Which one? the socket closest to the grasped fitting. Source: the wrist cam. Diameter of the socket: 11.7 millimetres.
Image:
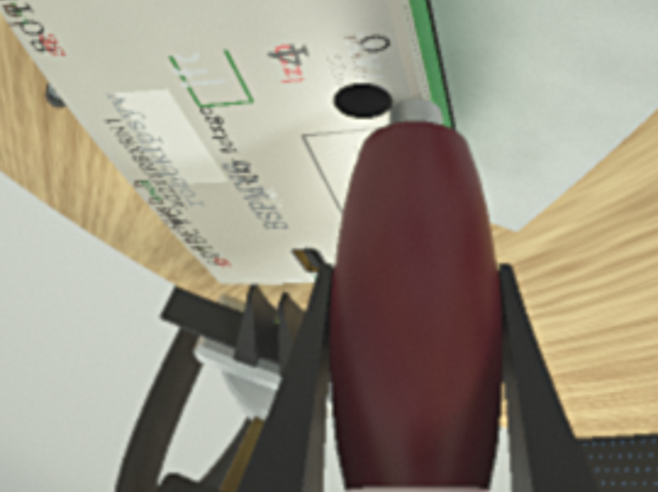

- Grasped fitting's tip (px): (415, 113)
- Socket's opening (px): (362, 101)
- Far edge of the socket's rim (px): (363, 118)
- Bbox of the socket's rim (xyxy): [334, 83, 391, 118]
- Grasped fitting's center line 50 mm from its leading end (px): (416, 341)
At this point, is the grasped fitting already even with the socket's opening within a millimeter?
Yes
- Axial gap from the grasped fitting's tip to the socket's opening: 0 mm
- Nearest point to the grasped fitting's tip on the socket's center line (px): (362, 103)
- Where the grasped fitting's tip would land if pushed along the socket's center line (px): (415, 112)
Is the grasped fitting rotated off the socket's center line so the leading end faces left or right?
Right
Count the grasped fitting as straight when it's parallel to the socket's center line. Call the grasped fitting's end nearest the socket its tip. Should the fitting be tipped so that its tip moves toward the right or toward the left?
Its tip should move toward the left.
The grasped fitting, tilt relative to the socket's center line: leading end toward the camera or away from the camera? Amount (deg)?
0°
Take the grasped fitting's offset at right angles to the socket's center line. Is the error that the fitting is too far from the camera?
Yes
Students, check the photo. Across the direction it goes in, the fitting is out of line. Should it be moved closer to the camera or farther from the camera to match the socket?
Closer
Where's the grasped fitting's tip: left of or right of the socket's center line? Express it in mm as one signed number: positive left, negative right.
-11
